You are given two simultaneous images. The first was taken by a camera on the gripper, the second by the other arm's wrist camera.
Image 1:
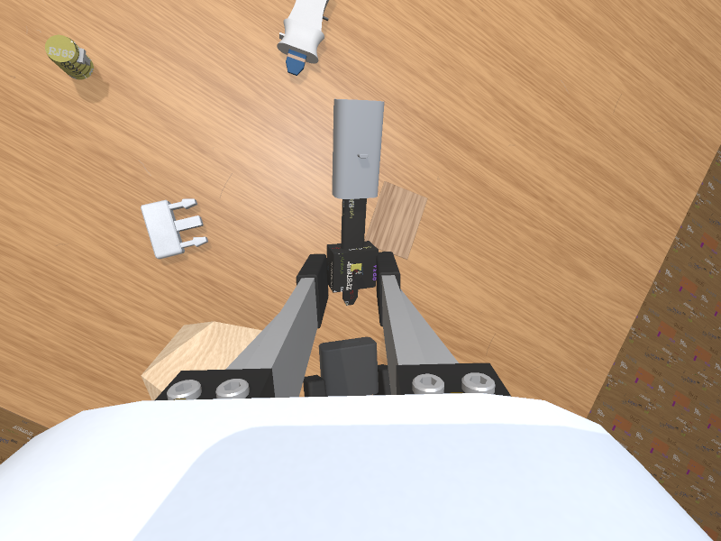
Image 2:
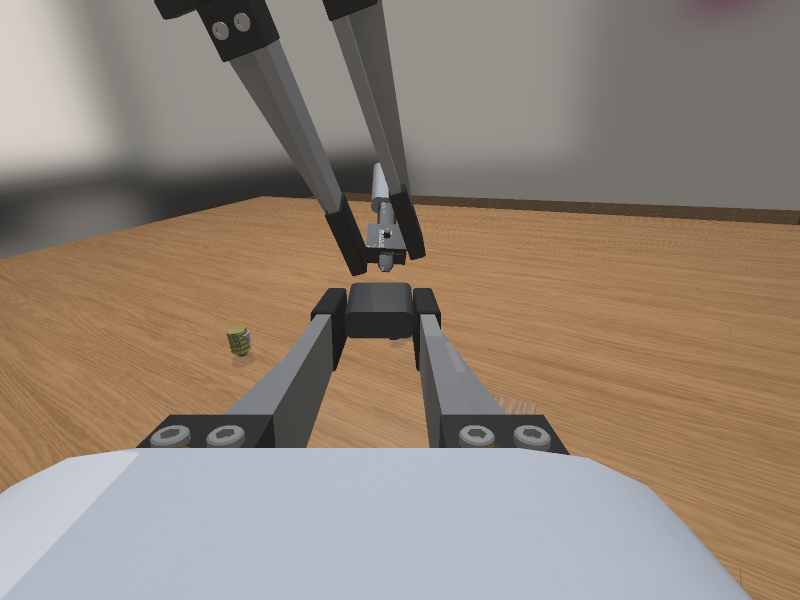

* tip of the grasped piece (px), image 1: (349, 304)
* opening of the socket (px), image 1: (352, 341)
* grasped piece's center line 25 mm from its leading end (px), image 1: (352, 255)
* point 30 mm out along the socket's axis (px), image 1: (349, 279)
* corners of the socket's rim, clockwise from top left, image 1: (344, 342), (359, 340), (360, 341), (345, 343)
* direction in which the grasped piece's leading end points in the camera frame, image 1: [-0.05, 0.90, 0.43]
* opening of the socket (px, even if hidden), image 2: (387, 296)
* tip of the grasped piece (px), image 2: (385, 271)
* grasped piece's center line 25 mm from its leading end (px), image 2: (386, 236)
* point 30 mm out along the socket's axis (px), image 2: (388, 266)
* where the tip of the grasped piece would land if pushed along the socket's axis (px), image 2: (384, 290)
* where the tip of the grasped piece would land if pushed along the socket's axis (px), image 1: (351, 343)
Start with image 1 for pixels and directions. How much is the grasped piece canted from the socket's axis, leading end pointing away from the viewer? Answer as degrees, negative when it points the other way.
18
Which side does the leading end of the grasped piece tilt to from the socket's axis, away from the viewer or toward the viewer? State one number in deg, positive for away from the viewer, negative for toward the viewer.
18
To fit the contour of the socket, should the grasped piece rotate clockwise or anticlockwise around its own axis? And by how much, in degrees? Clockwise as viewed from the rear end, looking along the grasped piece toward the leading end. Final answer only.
4 degrees clockwise
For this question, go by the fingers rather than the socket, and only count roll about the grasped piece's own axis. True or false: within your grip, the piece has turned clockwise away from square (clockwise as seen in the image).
False
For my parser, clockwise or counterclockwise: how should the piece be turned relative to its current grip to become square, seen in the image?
clockwise
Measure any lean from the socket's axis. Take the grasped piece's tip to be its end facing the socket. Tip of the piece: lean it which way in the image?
Right
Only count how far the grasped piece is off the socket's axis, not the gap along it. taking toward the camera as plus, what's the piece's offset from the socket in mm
+2.8 mm
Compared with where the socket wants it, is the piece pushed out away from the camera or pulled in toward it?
Pulled in
